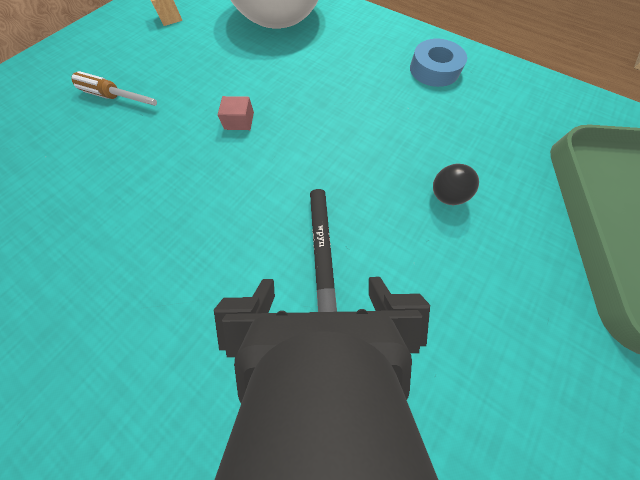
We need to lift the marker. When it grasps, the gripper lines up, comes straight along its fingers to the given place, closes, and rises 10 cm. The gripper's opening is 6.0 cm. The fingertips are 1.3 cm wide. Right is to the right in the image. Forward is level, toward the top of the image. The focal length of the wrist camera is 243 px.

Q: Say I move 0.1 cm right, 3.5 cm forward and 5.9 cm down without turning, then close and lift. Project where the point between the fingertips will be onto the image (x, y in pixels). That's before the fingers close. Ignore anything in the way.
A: [322, 260]

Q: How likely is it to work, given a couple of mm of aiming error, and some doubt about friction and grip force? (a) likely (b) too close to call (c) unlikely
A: a

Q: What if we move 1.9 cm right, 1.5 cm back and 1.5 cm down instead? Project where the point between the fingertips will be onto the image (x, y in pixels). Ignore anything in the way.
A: [349, 312]
